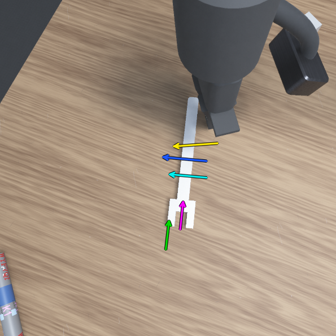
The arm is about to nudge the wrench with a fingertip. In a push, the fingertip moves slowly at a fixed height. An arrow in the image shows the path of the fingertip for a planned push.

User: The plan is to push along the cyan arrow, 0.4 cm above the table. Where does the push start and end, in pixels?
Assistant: From (206, 177) to (169, 174)

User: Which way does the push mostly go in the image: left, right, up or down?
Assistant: left

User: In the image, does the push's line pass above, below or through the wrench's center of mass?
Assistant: Below it

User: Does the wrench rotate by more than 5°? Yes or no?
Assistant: Yes
